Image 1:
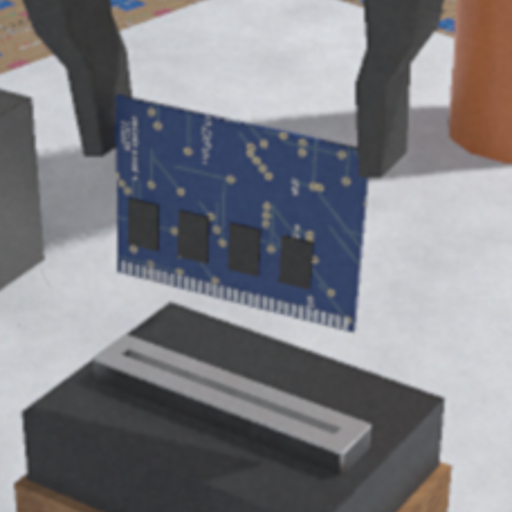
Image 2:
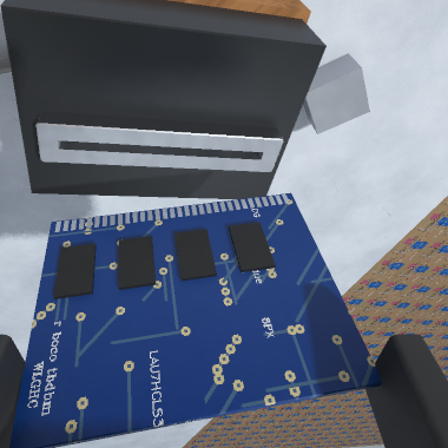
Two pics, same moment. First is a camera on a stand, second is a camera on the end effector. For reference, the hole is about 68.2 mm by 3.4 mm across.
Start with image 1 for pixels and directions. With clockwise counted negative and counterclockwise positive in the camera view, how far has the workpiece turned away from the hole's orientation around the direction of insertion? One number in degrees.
+10°

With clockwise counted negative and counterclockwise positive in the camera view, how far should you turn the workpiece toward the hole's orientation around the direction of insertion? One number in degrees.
-10°

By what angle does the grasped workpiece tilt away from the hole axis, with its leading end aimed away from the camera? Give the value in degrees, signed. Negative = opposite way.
0
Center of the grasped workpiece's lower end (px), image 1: (233, 301)
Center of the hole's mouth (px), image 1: (227, 390)
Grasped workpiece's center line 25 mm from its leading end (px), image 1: (237, 215)
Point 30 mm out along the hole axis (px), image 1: (227, 293)
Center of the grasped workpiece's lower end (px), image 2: (175, 208)
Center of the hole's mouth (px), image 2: (166, 150)
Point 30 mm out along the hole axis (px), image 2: (172, 219)
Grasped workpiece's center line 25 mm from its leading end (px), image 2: (187, 288)
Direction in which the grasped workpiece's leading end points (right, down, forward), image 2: [-0.16, -0.64, 0.75]
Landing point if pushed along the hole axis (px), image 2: (169, 147)
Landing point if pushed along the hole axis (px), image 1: (233, 388)

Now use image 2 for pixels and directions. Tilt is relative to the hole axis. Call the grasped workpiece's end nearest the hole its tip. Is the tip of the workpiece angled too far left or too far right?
Too far left

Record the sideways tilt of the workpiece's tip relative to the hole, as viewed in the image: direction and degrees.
Left, 2°

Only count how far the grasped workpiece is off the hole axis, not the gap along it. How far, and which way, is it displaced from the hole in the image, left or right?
1.3 mm right

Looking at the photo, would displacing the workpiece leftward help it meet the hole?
Yes
